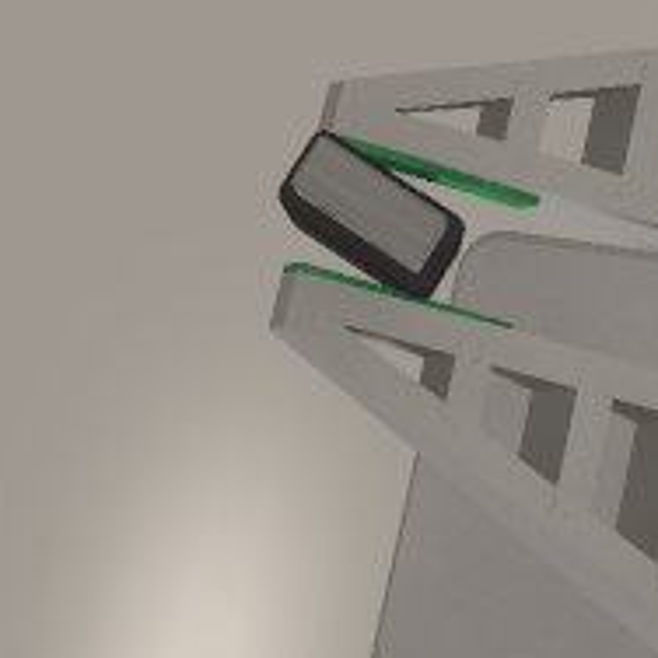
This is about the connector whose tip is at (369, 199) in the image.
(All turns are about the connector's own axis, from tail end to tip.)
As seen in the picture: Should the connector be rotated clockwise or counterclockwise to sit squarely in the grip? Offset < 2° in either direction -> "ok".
Counterclockwise
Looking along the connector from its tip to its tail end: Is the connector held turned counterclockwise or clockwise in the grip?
Clockwise
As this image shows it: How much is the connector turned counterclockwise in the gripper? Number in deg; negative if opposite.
-19.5
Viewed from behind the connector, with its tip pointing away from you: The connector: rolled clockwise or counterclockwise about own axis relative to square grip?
Counterclockwise
